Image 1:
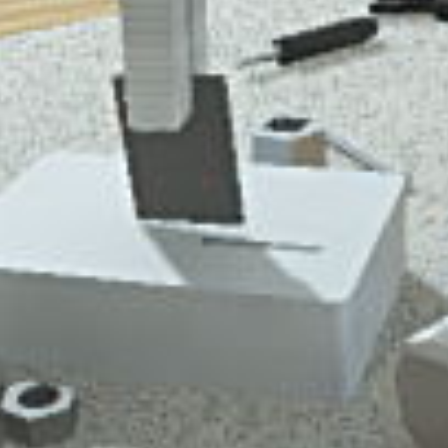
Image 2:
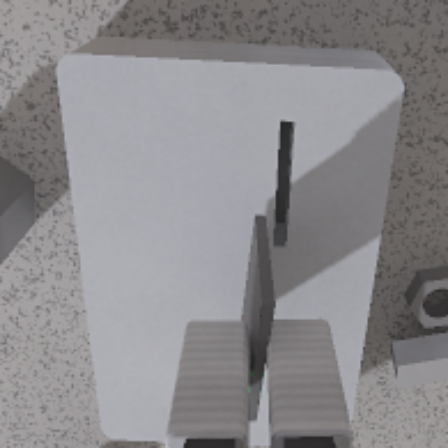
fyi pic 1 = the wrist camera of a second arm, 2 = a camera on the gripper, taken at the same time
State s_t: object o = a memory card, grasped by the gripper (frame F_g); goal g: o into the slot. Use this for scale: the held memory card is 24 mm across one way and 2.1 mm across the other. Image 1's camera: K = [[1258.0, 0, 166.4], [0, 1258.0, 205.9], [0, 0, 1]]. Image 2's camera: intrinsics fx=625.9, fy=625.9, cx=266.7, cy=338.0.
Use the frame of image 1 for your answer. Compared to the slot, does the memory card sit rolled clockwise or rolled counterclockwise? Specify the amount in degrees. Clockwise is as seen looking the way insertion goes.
clockwise, 5°
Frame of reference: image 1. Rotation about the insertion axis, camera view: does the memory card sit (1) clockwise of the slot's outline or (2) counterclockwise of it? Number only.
1
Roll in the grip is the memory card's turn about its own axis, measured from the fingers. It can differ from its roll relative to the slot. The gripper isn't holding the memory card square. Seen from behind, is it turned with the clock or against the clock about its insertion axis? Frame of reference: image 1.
It's turned with the clock.
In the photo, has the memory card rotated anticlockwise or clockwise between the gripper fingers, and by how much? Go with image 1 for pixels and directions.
It has rotated 8° clockwise between the fingers.
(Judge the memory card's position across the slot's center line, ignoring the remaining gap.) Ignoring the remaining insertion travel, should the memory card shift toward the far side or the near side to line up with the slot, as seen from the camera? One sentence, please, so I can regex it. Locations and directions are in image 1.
It should shift toward the near side.
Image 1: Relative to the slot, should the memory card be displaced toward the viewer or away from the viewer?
Toward the viewer
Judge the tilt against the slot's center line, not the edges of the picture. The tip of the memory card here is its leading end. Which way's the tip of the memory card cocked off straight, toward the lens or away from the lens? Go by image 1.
Away
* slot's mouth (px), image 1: (261, 244)
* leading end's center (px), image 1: (190, 220)
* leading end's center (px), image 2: (252, 269)
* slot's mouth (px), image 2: (283, 187)
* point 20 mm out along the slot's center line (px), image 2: (285, 229)
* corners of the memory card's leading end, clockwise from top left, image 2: (254, 214), (265, 215), (251, 318), (241, 317)
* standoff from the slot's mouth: 1.5 mm
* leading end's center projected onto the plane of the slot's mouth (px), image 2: (253, 266)
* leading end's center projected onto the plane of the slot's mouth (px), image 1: (190, 227)
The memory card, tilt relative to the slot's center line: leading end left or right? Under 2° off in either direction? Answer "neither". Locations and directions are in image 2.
left
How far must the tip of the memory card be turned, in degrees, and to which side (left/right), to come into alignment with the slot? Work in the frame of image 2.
3 degrees, right
